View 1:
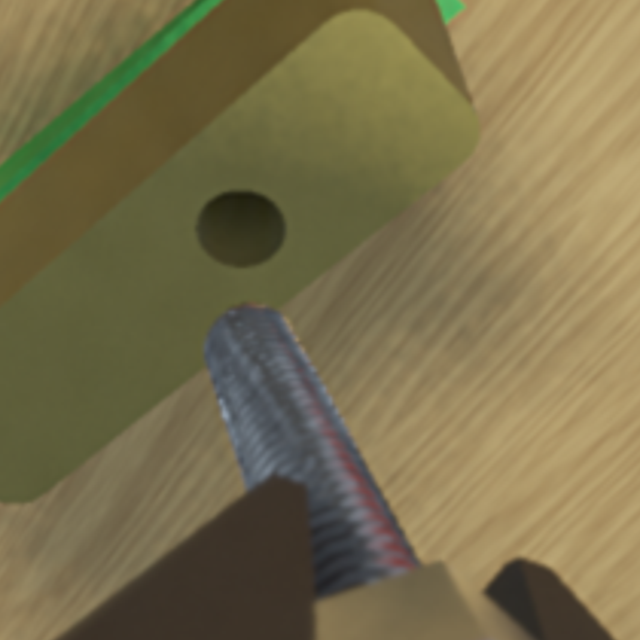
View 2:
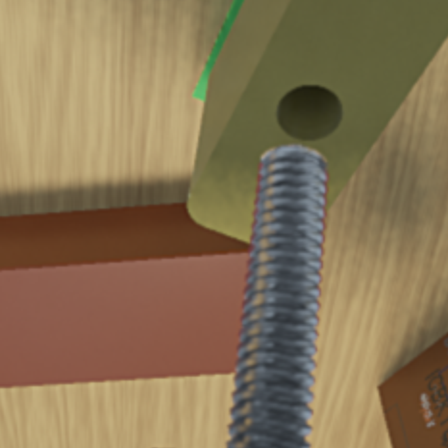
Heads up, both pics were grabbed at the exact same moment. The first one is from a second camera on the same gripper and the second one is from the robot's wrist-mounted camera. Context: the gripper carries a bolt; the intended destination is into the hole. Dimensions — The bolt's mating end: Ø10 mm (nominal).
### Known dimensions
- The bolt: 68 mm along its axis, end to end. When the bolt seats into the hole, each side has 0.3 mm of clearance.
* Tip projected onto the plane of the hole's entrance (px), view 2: (294, 97)
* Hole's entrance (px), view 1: (241, 229)
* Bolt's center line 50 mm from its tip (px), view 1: (363, 614)
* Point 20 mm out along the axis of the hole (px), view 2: (311, 191)
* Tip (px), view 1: (248, 345)
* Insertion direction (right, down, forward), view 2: [0.08, -0.65, 0.75]
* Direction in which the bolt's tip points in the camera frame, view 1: [-0.20, -0.20, 0.96]
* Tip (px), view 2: (294, 164)
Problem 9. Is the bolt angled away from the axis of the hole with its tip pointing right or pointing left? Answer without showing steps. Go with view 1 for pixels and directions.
Left
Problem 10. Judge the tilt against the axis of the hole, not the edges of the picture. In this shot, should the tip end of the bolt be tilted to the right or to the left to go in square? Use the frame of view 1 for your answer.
It should be tilted to the right.
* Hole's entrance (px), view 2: (309, 113)
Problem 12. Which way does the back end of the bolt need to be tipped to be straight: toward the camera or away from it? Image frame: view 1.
The back end needs to be tipped away from the camera.
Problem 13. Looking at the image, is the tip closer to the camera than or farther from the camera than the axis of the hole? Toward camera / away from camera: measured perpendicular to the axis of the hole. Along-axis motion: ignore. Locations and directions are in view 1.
Farther
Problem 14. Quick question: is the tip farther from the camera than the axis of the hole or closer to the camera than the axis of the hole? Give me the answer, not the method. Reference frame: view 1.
Farther
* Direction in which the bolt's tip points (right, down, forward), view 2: [0.13, -0.85, 0.51]
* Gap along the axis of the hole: 17.7 mm
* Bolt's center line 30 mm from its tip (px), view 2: (275, 366)
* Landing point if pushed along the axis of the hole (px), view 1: (252, 256)
